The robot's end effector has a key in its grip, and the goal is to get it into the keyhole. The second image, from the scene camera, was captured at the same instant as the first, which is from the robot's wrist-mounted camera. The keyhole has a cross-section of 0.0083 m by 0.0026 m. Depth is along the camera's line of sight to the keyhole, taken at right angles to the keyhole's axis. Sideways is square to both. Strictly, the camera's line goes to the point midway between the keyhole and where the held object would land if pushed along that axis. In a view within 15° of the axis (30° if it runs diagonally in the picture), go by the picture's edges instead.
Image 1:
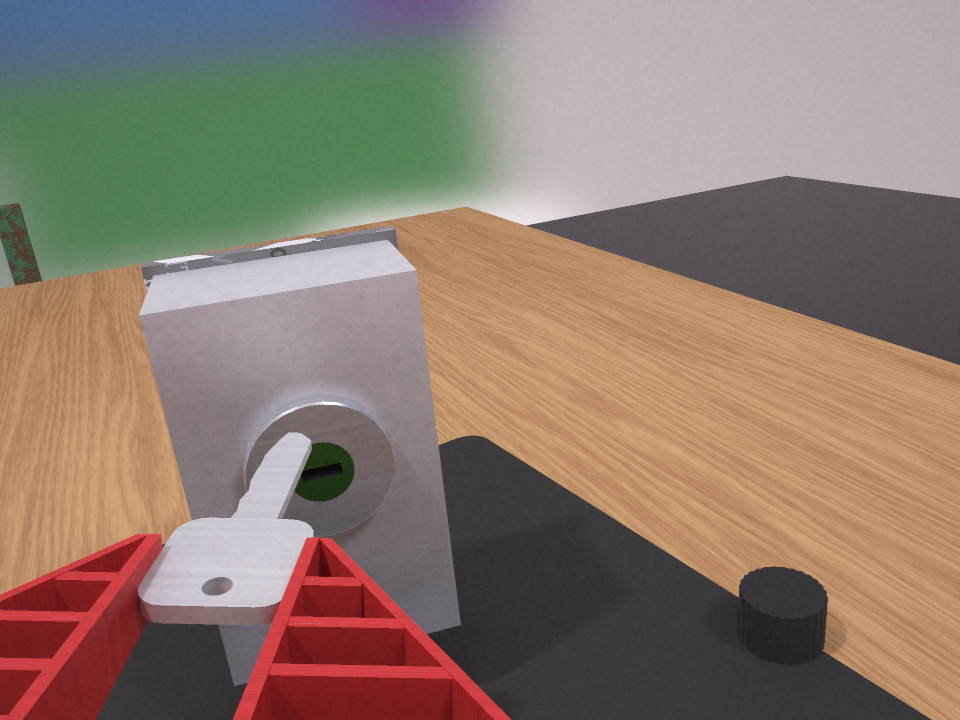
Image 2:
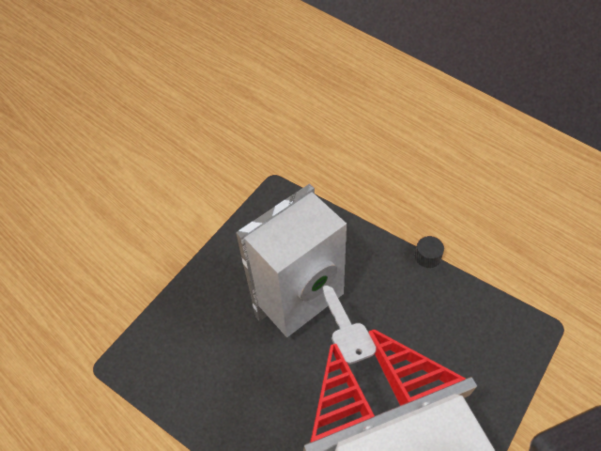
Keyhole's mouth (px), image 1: (321, 472)
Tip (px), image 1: (294, 437)
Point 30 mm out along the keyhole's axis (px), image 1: (340, 550)
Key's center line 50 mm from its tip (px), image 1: (210, 611)
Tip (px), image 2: (324, 286)
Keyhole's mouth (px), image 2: (319, 283)
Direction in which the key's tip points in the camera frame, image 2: [-0.39, -0.75, 0.53]
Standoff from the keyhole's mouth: 10 mm
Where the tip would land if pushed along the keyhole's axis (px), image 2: (314, 276)
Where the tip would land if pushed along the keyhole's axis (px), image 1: (291, 417)

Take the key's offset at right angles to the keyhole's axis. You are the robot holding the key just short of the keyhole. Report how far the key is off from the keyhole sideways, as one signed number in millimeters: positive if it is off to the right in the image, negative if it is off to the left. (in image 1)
-4 mm

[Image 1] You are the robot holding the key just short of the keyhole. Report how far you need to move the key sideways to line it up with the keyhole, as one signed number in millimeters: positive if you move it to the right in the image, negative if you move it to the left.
+4 mm

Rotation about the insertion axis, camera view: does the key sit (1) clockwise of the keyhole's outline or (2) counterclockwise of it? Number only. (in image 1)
1

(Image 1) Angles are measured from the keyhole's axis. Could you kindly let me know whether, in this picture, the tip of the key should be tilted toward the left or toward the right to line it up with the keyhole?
The tip should be tilted toward the left.

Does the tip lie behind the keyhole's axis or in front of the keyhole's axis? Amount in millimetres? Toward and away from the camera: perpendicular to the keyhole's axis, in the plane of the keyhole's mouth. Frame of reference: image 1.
In front, 13 mm

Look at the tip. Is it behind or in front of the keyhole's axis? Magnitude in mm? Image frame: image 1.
In front, 13 mm

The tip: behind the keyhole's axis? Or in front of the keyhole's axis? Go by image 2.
In front

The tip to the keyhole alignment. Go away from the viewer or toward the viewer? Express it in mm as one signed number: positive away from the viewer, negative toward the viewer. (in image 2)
14
